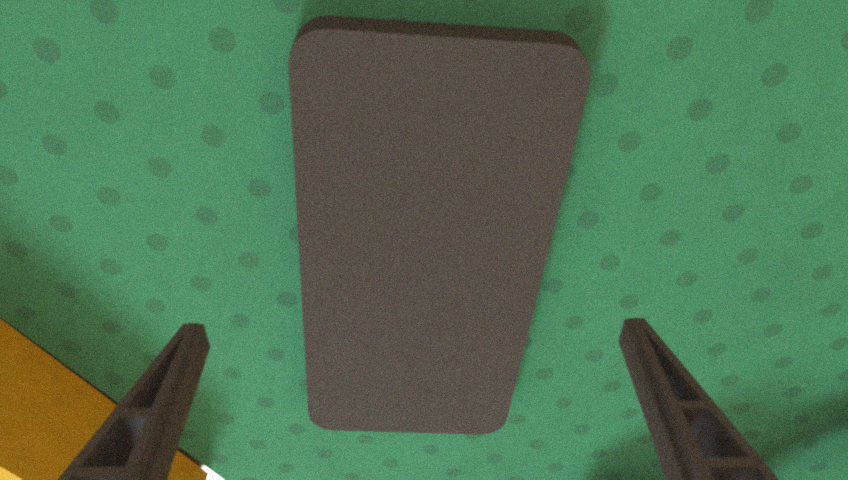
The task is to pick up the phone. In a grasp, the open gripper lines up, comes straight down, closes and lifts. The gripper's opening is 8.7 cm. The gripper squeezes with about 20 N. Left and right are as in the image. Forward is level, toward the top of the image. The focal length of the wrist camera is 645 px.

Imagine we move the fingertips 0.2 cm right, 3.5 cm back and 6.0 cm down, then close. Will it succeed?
Yes
